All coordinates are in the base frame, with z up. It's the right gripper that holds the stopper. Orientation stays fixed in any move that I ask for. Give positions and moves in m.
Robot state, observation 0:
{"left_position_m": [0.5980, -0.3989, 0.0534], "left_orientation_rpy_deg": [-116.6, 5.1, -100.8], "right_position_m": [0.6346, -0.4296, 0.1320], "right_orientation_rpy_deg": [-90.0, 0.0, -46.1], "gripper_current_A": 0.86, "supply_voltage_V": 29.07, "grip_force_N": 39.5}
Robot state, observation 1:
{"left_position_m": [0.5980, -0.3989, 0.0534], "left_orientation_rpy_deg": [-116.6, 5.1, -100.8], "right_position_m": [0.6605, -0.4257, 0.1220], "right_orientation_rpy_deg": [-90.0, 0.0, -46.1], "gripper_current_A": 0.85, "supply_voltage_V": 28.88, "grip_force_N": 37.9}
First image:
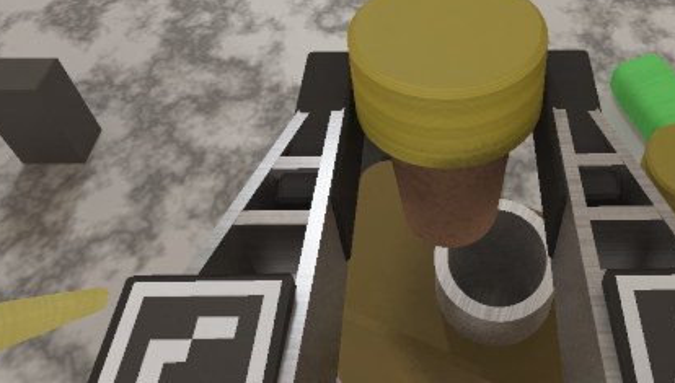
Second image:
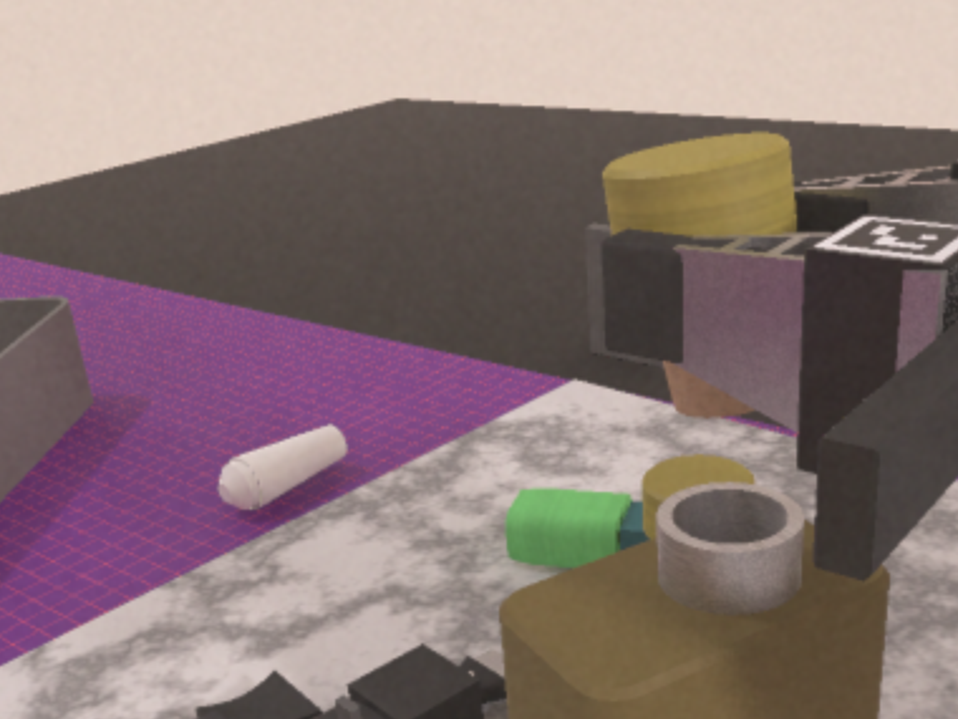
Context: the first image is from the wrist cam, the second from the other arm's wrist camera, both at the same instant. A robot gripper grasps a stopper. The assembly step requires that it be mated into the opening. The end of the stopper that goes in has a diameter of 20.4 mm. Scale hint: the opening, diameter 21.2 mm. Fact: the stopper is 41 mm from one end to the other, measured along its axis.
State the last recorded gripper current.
0.85 A

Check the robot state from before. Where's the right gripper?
[0.6605, -0.4257, 0.1220]

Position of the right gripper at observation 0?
[0.6346, -0.4296, 0.1320]
